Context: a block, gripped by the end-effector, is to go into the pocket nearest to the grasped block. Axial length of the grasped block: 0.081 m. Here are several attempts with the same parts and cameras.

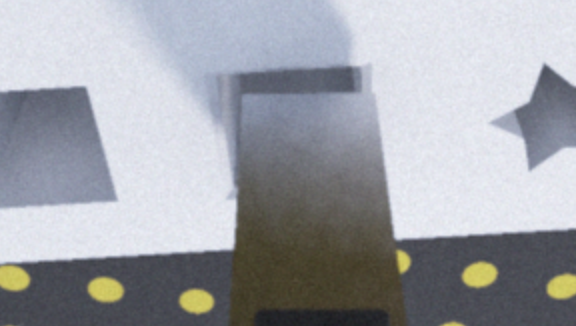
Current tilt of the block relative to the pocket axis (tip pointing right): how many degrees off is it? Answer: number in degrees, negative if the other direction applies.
0
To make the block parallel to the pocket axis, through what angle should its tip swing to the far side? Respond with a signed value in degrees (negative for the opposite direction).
0
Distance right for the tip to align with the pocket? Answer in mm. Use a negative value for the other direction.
-3.0
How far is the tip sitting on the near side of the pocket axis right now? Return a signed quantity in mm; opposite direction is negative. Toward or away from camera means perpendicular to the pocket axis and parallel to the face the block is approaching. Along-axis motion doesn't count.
3.2
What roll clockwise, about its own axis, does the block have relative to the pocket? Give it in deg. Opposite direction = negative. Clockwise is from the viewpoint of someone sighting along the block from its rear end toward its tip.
3
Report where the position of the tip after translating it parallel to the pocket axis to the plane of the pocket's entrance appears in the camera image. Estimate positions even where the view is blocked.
[308, 121]
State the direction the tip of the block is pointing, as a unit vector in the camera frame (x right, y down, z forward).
[-0.03, -0.68, 0.74]

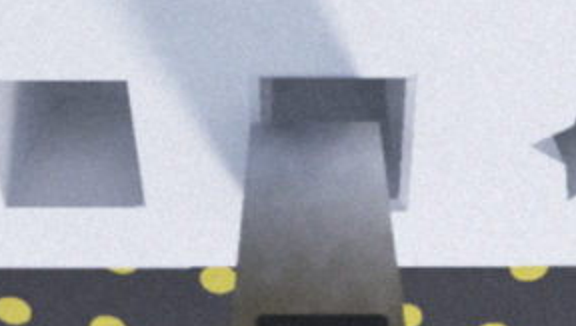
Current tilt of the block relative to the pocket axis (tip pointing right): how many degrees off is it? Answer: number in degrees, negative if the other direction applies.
-1
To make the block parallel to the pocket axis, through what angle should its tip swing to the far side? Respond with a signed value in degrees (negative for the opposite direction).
0
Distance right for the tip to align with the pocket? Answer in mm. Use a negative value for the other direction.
3.5
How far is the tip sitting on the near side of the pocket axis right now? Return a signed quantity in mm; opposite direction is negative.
-4.5
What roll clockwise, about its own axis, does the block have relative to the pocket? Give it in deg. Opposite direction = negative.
0
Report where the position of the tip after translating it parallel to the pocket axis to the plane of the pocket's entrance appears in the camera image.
[314, 165]
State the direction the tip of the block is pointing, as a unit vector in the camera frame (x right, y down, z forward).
[-0.02, -0.60, 0.80]
